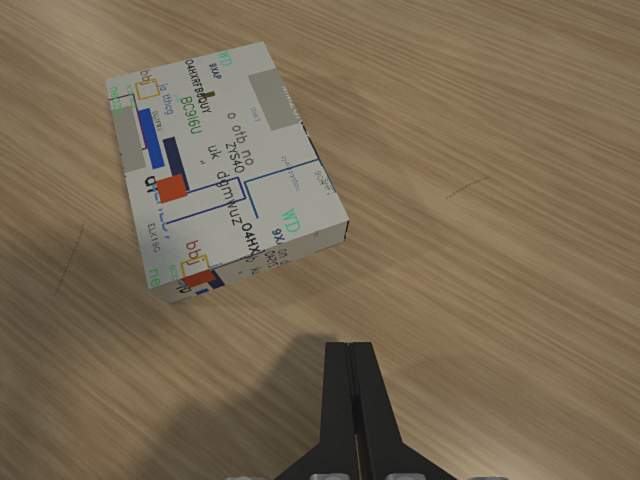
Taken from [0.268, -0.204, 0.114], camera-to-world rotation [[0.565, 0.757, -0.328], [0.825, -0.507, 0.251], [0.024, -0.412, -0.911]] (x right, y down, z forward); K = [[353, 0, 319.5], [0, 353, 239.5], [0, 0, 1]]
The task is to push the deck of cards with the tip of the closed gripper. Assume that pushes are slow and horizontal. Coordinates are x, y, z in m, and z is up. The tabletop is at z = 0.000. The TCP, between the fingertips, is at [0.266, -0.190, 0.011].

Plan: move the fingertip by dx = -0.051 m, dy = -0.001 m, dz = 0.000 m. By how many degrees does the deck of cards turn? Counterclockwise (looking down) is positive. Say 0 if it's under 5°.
0

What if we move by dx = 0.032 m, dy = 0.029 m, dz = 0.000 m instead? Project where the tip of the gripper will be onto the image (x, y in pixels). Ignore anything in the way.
[506, 401]

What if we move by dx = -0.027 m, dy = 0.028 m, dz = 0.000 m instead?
[368, 236]

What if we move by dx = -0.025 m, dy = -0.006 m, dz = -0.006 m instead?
[283, 303]
